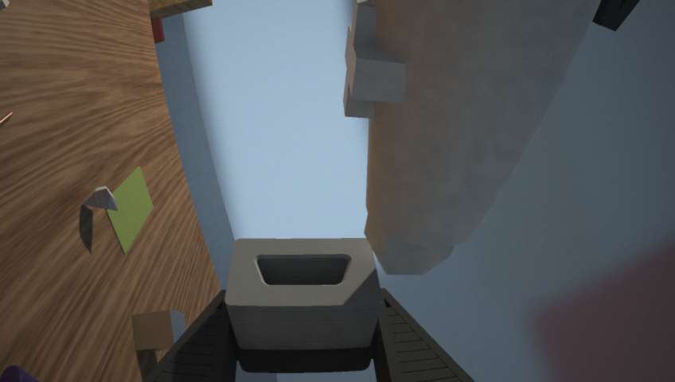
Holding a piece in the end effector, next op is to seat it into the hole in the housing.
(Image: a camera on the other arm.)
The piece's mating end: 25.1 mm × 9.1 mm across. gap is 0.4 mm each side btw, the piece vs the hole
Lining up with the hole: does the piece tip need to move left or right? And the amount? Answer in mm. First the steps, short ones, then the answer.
Leading end at (404, 267), hole at (303, 269)
Gap along the axis ≈ 0.6 mm
Pushed straight in, it lands at (404, 268)
Its miss has a component of 100.6 px right
Scale that way ≈ 3.67 px/mm
Offset = 100.6 / 3.67 = 27.4 mm
Answer: 27.4 mm left
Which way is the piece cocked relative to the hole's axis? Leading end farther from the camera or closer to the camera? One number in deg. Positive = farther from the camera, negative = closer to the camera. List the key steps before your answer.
If it were straight, the piece would be seen about 43° from end-on
It's seen about 41° from end-on
Its back end leans 43 - 41 = 2° closer to the camera, so its leading end points farther from the camera
Answer: 2
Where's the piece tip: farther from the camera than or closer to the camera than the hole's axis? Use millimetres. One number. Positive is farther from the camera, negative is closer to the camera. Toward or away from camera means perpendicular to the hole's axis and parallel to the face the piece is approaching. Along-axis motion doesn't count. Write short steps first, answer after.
Leading end at (404, 267), hole at (303, 269)
Gap along the axis ≈ 0.6 mm
Pushed straight in, it lands at (404, 268)
Its miss has a component of 14.1 px farther from the camera
Scale that way ≈ 2.74 px/mm
Offset = 14.1 / 2.74 = 5.1 mm
Answer: 5.1
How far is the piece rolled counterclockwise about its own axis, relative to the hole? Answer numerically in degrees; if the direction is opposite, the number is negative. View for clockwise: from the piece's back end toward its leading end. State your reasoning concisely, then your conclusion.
Across its leading end, its midline runs from (379, 267) to (428, 267)
Matched to the hole, that would run from (379, 267) to (428, 266)
So it's rolled about 2° clockwise
Answer: -2
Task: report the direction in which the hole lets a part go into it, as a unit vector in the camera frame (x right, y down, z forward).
[-0.06, 0.80, 0.60]
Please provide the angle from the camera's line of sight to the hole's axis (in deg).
41
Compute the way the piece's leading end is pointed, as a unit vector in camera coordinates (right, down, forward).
[-0.09, 0.77, 0.63]
